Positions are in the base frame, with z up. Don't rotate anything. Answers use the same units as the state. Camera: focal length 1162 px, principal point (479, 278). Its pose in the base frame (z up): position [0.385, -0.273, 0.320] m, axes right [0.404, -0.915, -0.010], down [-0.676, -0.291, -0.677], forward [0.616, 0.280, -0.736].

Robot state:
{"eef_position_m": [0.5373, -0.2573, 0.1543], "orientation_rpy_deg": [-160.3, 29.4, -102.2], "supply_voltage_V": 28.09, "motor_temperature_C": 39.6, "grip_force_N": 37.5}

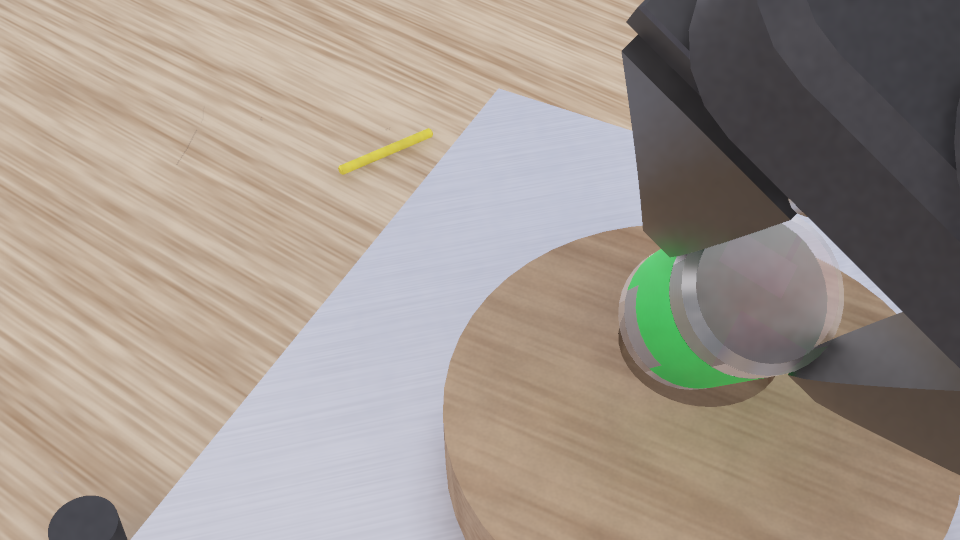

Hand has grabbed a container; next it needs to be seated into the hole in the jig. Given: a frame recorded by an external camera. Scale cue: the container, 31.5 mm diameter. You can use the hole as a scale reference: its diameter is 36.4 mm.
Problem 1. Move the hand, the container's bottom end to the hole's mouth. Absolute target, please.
[0.5391, -0.2611, 0.1463]
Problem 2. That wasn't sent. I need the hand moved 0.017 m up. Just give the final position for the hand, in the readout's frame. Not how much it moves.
[0.5373, -0.2573, 0.1713]
